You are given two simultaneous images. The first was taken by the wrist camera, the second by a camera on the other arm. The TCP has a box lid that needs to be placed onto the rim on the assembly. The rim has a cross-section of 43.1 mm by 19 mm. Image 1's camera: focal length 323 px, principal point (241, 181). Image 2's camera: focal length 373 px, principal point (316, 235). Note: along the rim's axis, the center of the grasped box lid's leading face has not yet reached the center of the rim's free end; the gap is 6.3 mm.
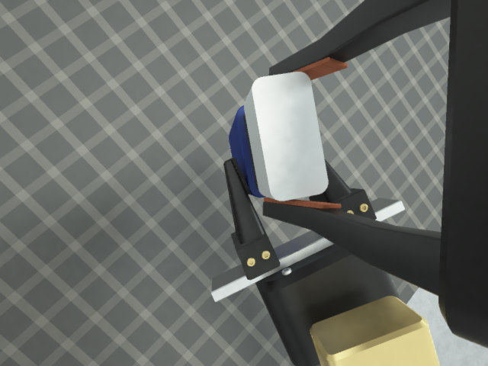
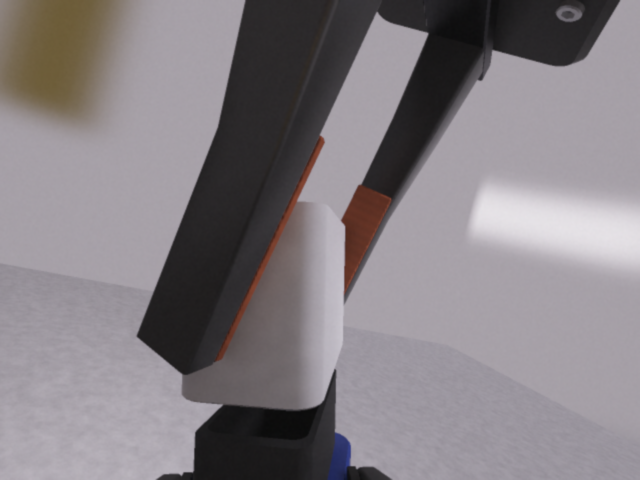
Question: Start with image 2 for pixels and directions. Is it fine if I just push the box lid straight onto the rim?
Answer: Yes. It's lined up and straight, so push it straight on.

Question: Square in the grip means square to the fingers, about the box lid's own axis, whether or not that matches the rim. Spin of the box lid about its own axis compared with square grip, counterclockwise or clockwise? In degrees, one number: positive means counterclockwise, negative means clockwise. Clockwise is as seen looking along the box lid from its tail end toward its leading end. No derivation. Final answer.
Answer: 13
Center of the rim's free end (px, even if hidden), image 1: (272, 145)
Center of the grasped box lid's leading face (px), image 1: (274, 144)
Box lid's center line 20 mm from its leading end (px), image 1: (284, 139)
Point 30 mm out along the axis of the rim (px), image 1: (287, 136)
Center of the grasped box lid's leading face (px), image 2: (280, 362)
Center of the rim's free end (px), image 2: (282, 393)
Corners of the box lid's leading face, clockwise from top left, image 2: (169, 400), (261, 336), (343, 341), (319, 414)
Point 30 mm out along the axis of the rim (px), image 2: (286, 248)
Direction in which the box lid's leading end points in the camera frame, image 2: [-0.02, 1.00, -0.06]
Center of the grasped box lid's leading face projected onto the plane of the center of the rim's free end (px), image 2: (279, 394)
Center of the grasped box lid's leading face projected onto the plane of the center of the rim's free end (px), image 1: (272, 146)
